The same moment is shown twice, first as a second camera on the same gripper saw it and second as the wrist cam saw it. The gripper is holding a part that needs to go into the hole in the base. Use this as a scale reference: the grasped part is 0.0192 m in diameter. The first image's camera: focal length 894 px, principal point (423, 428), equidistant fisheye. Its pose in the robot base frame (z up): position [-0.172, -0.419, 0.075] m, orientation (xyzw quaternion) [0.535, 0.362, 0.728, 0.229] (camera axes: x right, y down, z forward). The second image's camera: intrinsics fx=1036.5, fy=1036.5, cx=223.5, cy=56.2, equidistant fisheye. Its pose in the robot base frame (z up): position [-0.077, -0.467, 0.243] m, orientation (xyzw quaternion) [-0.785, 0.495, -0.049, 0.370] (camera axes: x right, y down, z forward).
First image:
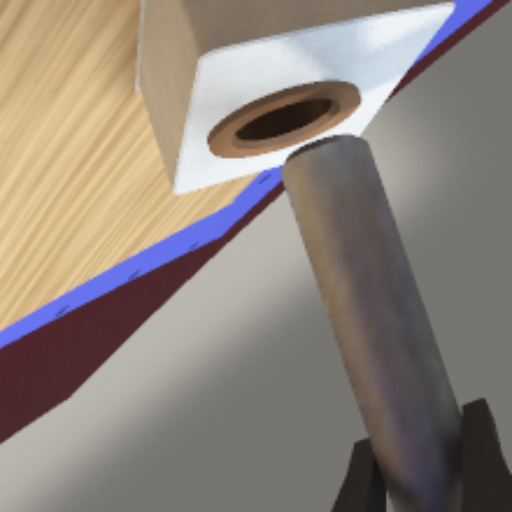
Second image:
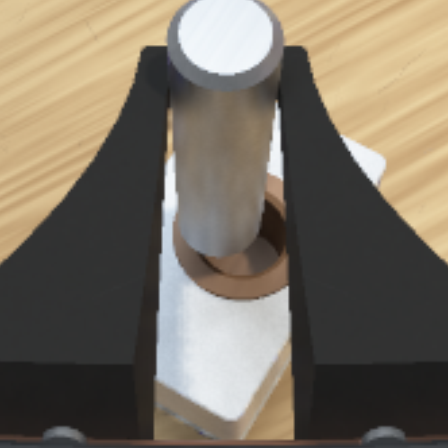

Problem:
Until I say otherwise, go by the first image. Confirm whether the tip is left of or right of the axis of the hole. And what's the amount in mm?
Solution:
5.2 mm right
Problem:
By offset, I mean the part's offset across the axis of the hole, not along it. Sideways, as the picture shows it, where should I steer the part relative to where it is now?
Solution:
Further left
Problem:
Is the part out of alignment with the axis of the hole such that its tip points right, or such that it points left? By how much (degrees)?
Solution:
1.0° right
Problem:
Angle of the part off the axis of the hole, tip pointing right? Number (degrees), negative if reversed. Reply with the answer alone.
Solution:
1.0
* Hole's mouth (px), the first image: (285, 124)
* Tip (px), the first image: (321, 149)
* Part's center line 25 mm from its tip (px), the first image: (359, 261)
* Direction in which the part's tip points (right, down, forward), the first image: [-0.32, -0.95, -0.06]
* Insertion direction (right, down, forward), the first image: [-0.34, -0.94, -0.06]
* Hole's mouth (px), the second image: (242, 231)
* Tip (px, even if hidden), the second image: (219, 221)
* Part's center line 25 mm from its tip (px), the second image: (220, 178)
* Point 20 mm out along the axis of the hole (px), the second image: (244, 199)
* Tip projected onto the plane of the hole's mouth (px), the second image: (219, 233)
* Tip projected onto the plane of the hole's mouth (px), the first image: (308, 114)
